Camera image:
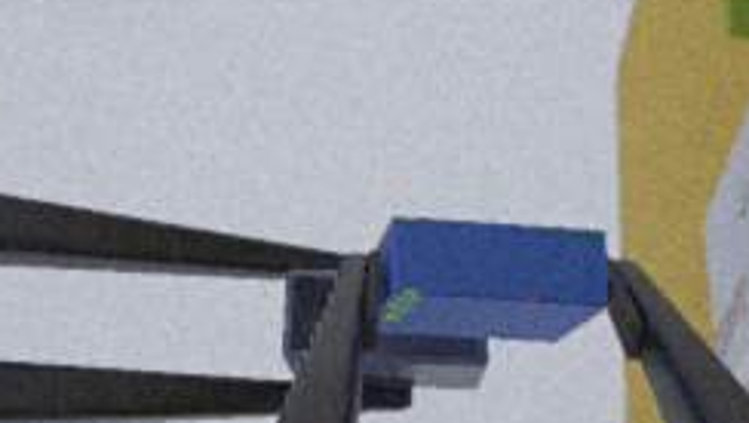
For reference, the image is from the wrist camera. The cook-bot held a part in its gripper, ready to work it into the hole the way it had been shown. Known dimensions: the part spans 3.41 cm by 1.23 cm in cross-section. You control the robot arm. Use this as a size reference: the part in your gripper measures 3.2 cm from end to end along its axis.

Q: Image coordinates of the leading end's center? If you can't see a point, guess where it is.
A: (459, 303)
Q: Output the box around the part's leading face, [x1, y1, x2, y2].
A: [369, 267, 550, 340]
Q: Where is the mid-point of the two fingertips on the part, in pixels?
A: (488, 268)
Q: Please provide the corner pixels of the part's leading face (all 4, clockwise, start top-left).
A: (371, 267), (547, 279), (550, 340), (369, 328)
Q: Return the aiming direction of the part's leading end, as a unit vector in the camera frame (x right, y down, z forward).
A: [-0.06, 0.43, 0.90]
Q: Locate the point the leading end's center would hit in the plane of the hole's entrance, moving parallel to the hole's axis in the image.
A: (456, 319)
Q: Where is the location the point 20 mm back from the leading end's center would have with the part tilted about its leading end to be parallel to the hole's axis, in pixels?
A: (466, 275)
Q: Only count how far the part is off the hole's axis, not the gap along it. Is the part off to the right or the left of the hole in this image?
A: The right
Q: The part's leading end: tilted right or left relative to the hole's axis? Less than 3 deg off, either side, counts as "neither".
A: left
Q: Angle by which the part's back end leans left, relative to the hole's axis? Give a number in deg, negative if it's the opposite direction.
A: -8
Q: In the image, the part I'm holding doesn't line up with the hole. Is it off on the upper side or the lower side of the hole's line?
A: lower
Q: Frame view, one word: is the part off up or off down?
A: down
